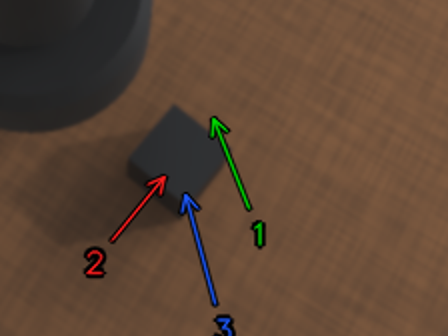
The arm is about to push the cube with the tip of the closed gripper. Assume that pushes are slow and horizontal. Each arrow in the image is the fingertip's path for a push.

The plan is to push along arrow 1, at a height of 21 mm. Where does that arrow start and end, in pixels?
From [249, 208] to [213, 119]

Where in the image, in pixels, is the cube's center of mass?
[177, 162]

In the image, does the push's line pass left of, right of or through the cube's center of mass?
Right of it

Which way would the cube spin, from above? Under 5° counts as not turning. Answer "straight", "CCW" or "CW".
CCW
